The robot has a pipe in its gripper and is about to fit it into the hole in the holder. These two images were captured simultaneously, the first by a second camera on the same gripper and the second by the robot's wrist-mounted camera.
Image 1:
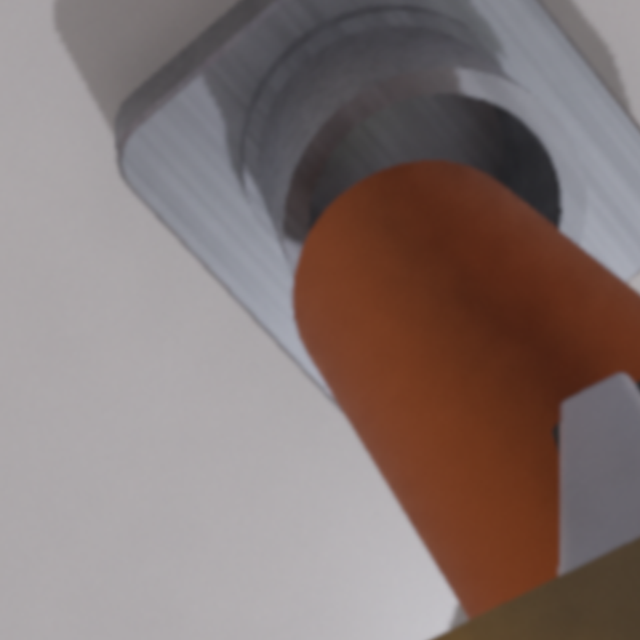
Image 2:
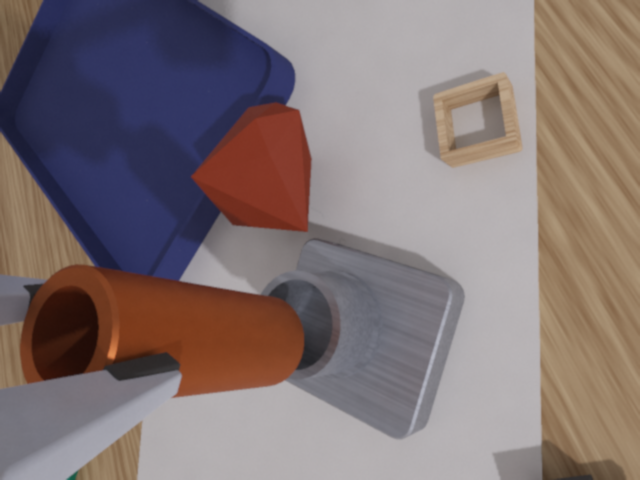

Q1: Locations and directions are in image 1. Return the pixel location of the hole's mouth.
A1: (436, 218)
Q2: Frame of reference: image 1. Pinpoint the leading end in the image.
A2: (418, 284)
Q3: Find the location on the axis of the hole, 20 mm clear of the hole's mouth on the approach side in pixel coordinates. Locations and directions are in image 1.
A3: (482, 281)
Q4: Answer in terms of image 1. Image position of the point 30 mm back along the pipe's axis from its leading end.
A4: (527, 408)
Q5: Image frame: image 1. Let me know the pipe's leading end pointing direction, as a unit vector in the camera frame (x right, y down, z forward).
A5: [-0.23, -0.25, 0.94]
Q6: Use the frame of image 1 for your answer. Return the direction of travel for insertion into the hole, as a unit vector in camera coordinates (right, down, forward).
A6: [-0.13, -0.25, 0.96]
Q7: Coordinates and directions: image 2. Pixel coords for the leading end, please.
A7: (265, 340)
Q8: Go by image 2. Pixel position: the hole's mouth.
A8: (294, 324)
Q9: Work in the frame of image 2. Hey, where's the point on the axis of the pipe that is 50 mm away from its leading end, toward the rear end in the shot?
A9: (158, 337)
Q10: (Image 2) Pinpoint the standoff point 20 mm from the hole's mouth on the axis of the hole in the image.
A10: (258, 324)
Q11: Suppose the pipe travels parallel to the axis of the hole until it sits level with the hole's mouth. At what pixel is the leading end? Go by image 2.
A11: (287, 339)
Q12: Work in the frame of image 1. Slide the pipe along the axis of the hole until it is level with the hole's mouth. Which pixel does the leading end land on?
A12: (393, 244)
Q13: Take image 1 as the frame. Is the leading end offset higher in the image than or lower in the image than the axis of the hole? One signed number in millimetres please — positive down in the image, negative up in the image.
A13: 3
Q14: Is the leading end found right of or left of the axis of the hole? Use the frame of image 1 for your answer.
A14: left
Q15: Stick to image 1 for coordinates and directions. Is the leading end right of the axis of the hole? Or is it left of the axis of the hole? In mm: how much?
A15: left, 5 mm
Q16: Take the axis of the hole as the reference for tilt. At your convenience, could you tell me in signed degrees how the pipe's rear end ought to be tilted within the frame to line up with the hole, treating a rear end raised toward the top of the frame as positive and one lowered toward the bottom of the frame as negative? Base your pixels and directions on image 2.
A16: -3°
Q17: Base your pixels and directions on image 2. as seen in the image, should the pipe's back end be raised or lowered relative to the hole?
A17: it should be lowered.
